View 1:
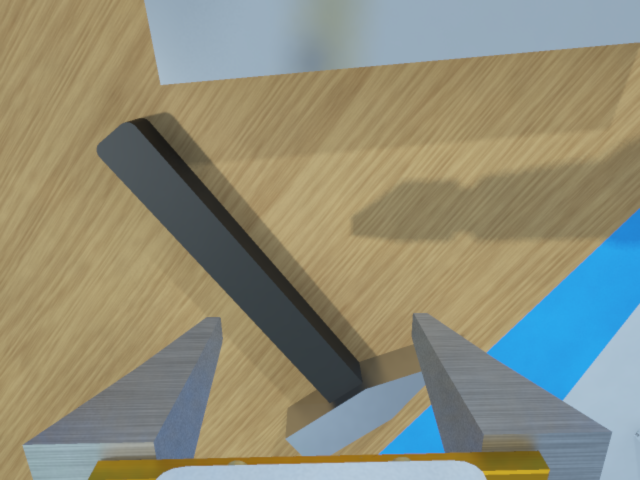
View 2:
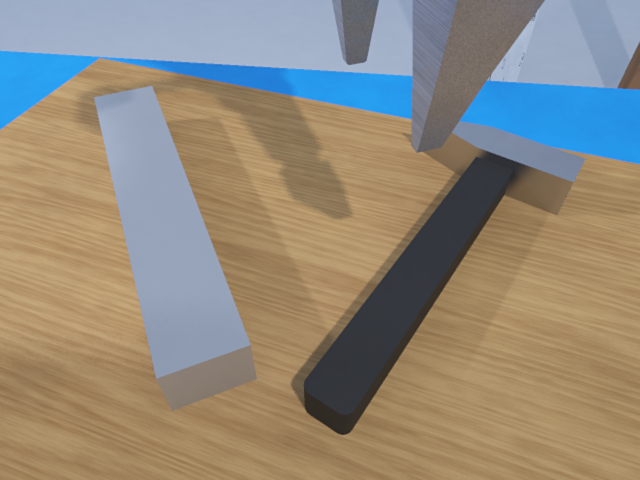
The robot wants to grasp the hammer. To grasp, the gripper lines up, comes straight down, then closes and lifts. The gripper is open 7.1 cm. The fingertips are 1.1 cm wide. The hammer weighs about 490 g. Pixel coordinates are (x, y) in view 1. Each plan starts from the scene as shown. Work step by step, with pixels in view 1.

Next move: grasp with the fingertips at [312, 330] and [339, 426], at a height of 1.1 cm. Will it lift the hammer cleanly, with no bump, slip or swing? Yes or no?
Way in: a finger hits the hammer at [347, 443].
Answer: No

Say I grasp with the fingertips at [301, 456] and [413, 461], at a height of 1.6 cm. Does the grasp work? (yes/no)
Way in: clear.
The fingers overlap it by 1.0 cm from their tips.
They only catch its edge, so the first finger pushes it aside.
Answer: no
